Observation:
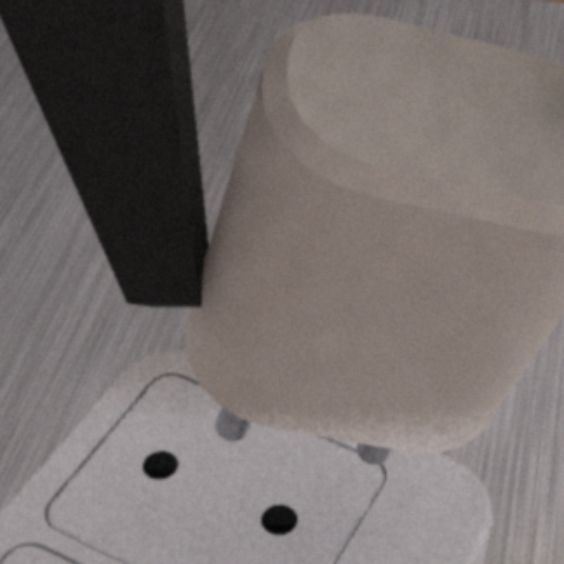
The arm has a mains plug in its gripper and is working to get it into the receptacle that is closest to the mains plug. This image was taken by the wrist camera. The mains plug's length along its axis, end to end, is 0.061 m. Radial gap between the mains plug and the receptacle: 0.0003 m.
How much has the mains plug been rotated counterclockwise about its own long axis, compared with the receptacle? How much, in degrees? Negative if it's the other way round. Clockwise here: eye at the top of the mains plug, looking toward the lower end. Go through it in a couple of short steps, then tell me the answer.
Across its lower end, its midline runs from (214, 426) to (386, 455)
Matched to the receptacle, that would run from (227, 393) to (376, 488)
So it's rolled about 27° counterclockwise
Answer: +27

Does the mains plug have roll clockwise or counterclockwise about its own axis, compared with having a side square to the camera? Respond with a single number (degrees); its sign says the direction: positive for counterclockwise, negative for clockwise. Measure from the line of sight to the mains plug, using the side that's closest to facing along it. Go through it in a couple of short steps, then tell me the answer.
Across its lower end, its midline runs from (214, 426) to (386, 455)
Square to the camera, that would run from (222, 401) to (381, 479)
So it's rolled about 20° counterclockwise
Answer: +20

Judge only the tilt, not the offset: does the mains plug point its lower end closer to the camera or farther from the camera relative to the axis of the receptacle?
farther

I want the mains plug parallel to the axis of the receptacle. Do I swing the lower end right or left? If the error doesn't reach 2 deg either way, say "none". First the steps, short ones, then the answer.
Lower end at (301, 440)
50 mm back along its center line: (425, 187)
If it were straight, that would be at (300, 137)
The difference has a component of 119.7 px right
At about 9.85 px/mm, that's 119.7 / 9.85 = 12.2 mm
Its top leans asin(12.2 / 50) = 14° that way, so its lower end points left
Answer: right

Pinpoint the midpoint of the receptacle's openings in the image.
(218, 492)

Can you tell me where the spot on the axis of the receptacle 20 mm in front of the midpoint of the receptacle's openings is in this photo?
(210, 397)

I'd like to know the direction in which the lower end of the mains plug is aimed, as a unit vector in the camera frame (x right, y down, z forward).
[-0.28, 0.59, 0.75]

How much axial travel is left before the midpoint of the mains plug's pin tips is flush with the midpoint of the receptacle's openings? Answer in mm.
10.7 mm

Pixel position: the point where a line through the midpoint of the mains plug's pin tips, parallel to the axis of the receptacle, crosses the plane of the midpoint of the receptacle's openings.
(301, 489)

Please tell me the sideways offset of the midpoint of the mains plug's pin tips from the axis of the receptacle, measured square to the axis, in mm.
11.3 mm
